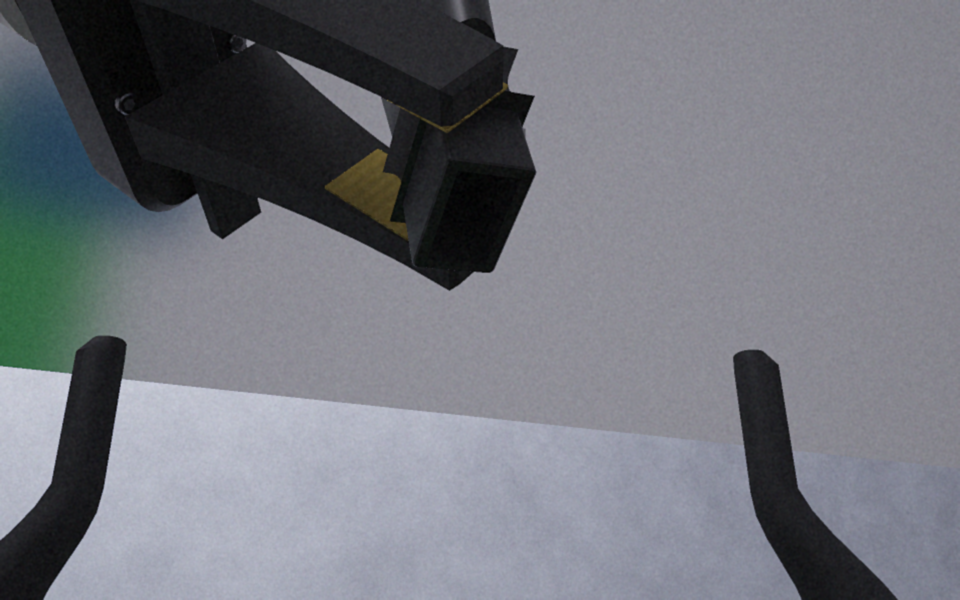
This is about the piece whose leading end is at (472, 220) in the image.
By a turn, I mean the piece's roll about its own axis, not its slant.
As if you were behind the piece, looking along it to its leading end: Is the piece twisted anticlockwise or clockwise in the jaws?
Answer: Anticlockwise
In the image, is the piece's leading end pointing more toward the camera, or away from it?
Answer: Toward
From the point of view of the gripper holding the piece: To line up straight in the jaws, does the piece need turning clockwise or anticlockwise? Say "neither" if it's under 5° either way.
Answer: Clockwise
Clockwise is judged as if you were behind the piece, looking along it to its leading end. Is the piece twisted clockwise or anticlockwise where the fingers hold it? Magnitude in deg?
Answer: Anticlockwise, 18°
